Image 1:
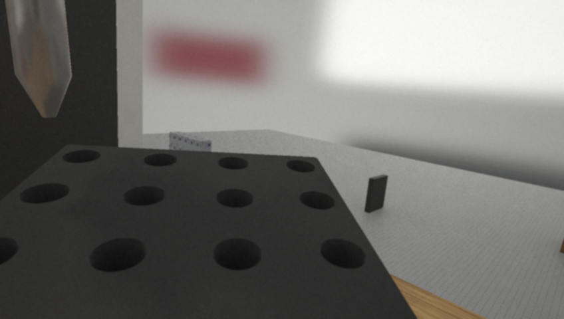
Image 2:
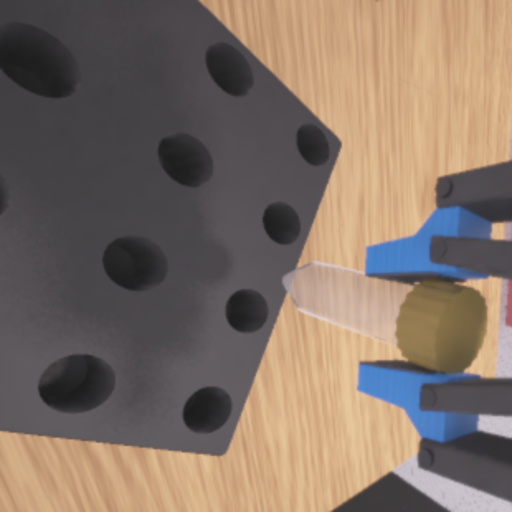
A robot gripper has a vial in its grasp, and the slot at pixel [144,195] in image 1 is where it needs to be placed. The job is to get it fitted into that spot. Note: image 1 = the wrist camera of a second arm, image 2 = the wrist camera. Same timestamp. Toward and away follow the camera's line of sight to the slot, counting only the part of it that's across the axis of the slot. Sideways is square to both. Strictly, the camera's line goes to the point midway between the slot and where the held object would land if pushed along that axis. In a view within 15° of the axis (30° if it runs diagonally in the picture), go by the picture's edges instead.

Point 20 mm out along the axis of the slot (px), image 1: (143, 161)
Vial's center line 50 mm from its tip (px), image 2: (373, 305)
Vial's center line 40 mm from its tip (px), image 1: (38, 20)
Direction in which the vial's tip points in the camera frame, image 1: [-0.04, 0.97, 0.23]
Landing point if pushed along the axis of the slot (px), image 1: (62, 203)

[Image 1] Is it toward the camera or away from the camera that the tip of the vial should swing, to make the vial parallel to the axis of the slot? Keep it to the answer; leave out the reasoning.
Away

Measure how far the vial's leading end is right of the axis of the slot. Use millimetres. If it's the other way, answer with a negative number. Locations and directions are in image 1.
-38

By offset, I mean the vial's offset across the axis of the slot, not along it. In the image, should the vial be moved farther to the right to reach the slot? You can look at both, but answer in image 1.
Yes
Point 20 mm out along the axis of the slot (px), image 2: (157, 261)
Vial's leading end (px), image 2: (287, 280)
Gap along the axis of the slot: 44 mm
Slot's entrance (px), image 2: (137, 263)
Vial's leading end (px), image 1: (49, 116)
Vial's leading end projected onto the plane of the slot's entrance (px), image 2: (232, 281)
